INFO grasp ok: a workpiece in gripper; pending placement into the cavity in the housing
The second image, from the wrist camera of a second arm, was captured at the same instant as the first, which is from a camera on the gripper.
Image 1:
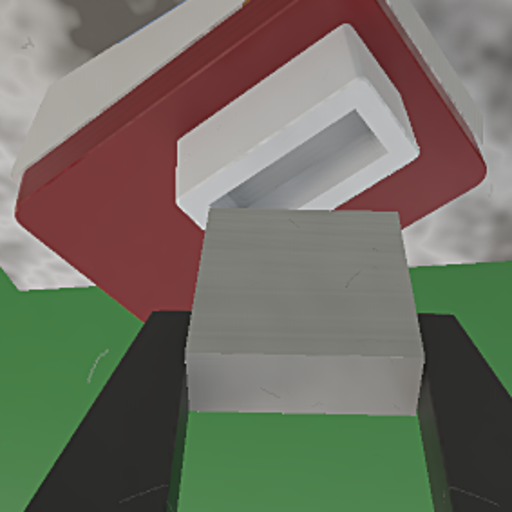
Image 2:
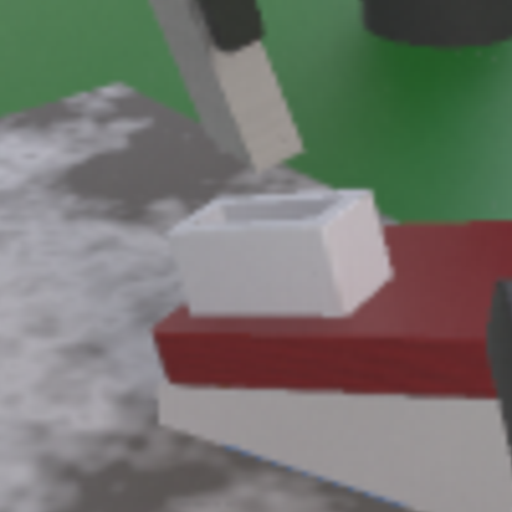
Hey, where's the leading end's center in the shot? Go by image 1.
(302, 236)
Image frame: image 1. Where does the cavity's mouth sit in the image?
(296, 179)
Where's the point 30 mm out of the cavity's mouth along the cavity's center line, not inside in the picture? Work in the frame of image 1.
(316, 300)
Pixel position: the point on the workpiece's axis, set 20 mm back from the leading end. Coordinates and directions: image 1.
(303, 310)
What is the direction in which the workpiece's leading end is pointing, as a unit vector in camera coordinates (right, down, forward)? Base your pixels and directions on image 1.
[0.01, -0.61, 0.79]
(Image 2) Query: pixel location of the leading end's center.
(253, 142)
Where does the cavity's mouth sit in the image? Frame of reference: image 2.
(266, 210)
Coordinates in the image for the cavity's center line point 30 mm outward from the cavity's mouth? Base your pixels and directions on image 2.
(225, 65)
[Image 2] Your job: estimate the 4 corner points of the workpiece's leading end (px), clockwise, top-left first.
(207, 136), (249, 114), (304, 149), (257, 173)
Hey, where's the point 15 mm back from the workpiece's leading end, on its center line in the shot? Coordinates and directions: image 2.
(225, 74)
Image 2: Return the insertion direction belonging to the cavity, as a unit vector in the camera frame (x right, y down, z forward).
[0.27, 0.90, 0.33]
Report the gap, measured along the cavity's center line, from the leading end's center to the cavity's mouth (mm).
14
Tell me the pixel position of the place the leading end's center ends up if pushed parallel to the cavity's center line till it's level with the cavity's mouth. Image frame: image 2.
(272, 209)
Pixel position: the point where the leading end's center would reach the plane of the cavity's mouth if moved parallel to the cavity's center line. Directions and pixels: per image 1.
(294, 184)
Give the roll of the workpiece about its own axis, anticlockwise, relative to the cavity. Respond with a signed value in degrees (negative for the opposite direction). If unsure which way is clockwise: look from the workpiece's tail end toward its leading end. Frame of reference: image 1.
-37
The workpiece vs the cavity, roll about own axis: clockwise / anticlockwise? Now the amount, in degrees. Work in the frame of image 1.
37 deg clockwise
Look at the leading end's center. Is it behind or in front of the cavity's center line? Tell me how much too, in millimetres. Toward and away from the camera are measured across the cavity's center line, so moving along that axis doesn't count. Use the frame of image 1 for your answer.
1 mm behind
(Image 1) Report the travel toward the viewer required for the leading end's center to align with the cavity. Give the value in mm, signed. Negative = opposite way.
1
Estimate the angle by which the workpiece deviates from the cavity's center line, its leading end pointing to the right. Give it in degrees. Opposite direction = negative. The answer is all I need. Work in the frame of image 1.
4
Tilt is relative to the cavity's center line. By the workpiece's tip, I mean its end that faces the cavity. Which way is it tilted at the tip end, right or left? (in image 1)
right
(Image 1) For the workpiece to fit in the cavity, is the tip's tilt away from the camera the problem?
Yes
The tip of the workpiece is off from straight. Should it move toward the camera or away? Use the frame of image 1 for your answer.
toward
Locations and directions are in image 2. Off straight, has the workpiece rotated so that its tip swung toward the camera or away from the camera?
Away from the camera
